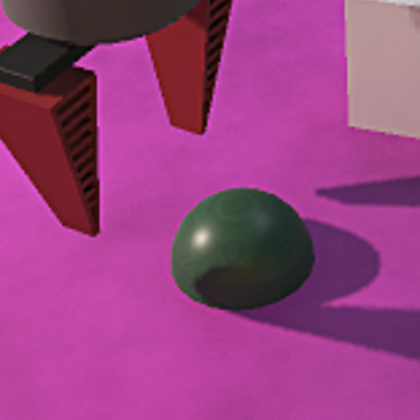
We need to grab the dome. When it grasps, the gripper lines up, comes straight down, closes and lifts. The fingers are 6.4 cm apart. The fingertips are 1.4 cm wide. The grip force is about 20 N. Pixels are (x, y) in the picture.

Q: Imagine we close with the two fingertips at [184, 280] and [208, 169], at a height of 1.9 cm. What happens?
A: It slips out of the fingers as they lift.
